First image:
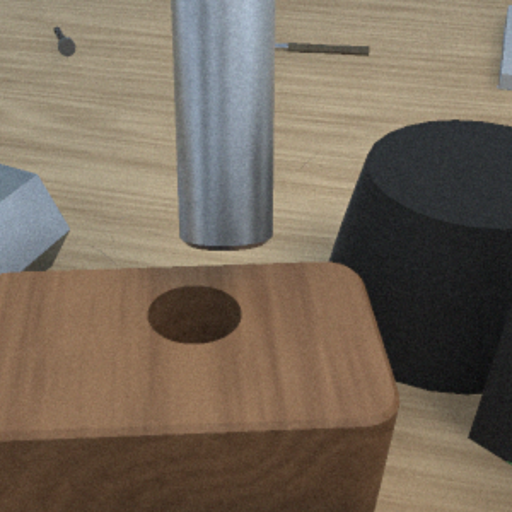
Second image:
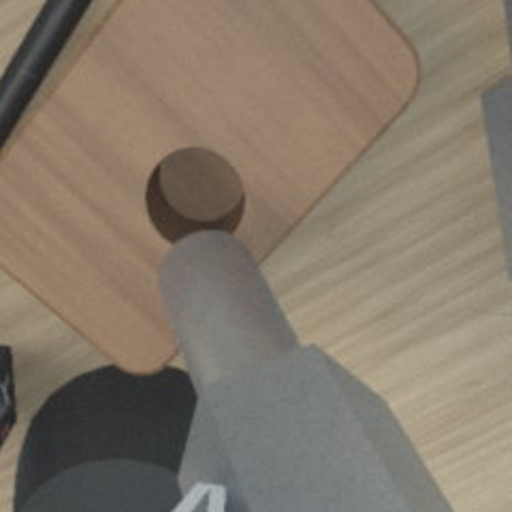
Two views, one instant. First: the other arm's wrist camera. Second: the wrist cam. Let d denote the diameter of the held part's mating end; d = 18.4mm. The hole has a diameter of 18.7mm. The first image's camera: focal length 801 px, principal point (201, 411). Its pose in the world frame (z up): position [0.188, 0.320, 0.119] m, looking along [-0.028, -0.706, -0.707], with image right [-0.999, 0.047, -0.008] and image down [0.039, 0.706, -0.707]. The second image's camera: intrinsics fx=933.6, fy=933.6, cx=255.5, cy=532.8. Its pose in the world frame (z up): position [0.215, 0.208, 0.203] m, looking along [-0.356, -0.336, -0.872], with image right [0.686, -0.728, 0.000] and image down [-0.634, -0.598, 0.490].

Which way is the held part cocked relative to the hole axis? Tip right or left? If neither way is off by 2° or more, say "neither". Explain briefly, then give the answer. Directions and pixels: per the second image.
Tip at (205, 274)
50 mm back along its center line: (279, 436)
If it were straight, that would be at (188, 365)
The difference has a component of 90.2 px right
At about 7.05 px/mm, that's 90.2 / 7.05 = 12.8 mm
Its tail end leans asin(12.8 / 50) = 15° that way, so its tip points left
=> Left
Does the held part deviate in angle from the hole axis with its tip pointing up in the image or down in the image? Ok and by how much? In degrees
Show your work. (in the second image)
Tip at (205, 274)
50 mm back along its center line: (279, 436)
If it were straight, that would be at (188, 365)
The difference has a component of 79.4 px down in the image
At about 6.63 px/mm, that's 79.4 / 6.63 = 12.0 mm
Its tail end leans asin(12.0 / 50) = 14° that way, so its tip points up in the image
=> Up, 14°
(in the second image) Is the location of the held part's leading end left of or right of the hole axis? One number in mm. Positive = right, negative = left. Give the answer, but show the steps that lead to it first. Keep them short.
Tip at (205, 274), hole at (195, 200)
Gap along the axis ≈ 10.4 mm
Pushed straight in, it lands at (207, 261)
Its miss has a component of 11.0 px right
Scale that way ≈ 5.24 px/mm
Offset = 11.0 / 5.24 = 2.1 mm
=> 2.1
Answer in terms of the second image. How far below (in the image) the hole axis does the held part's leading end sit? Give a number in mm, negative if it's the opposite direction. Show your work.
Tip at (205, 274), hole at (195, 200)
Gap along the axis ≈ 10.4 mm
Pushed straight in, it lands at (207, 261)
Its miss has a component of 60.9 px down in the image
Scale that way ≈ 5.4 px/mm
Offset = 60.9 / 5.4 = 11.3 mm
=> 11.3
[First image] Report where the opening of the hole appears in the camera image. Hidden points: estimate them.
(194, 313)
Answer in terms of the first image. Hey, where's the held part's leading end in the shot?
(226, 241)
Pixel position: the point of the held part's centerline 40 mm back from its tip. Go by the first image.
(223, 16)
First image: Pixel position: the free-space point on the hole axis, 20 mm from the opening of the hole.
(193, 225)
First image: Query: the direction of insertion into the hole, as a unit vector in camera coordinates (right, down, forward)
[0.01, 0.71, 0.71]
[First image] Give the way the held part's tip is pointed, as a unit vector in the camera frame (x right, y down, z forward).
[0.03, 0.91, 0.42]
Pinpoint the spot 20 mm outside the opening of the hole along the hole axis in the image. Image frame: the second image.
(188, 221)
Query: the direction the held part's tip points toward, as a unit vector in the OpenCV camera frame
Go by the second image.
[-0.26, -0.67, 0.70]
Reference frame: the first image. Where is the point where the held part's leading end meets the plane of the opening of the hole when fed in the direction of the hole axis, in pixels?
(225, 284)
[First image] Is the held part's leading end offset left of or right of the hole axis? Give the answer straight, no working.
Right
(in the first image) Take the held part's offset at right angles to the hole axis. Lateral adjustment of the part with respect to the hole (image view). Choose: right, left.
Left
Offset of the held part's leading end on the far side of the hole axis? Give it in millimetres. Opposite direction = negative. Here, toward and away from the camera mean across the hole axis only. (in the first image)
9.6
